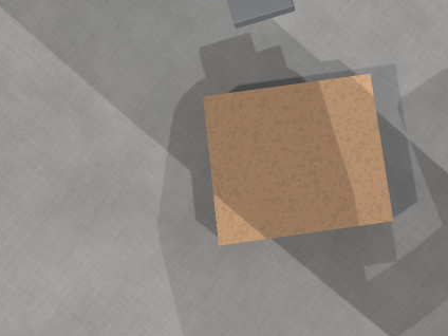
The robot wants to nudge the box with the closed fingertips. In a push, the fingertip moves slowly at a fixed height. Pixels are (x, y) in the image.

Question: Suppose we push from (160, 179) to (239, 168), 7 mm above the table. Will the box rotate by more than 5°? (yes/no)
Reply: no
